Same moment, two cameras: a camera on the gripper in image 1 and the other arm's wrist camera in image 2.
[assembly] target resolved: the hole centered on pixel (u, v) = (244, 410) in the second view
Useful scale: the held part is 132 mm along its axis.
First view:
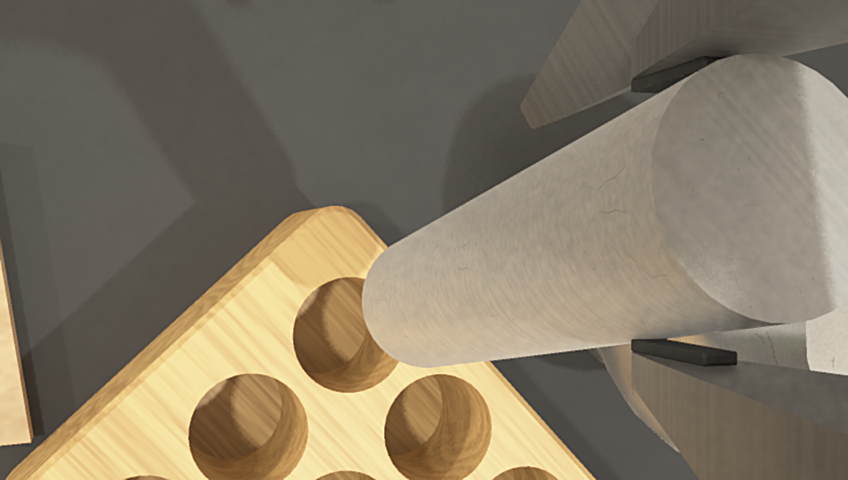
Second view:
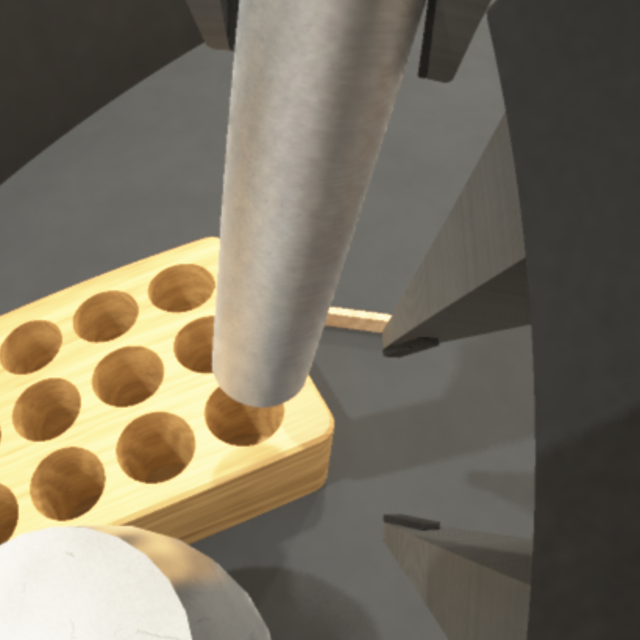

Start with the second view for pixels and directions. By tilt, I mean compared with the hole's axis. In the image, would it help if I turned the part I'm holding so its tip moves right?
Yes
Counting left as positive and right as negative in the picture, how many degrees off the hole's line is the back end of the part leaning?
-8°
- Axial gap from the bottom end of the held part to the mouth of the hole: 45 mm
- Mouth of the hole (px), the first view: [350, 334]
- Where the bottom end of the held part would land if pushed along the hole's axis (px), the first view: [377, 293]
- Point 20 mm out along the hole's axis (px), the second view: [240, 381]
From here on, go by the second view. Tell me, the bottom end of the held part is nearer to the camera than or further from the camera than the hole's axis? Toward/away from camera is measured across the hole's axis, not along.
Nearer
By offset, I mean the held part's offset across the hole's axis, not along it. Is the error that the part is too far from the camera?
No
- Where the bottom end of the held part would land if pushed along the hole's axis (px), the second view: [265, 435]
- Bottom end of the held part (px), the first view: [426, 301]
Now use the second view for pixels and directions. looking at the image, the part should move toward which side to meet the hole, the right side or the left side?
the left side
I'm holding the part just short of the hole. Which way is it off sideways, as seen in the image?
Right.
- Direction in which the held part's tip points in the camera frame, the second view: [-0.11, 0.41, 0.90]
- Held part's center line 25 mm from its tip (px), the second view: [269, 316]
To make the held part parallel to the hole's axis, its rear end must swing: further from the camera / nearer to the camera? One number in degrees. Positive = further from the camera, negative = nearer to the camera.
+4
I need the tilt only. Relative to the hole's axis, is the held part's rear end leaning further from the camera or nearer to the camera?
Nearer
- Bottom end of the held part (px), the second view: [260, 364]
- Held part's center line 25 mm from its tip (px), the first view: [461, 289]
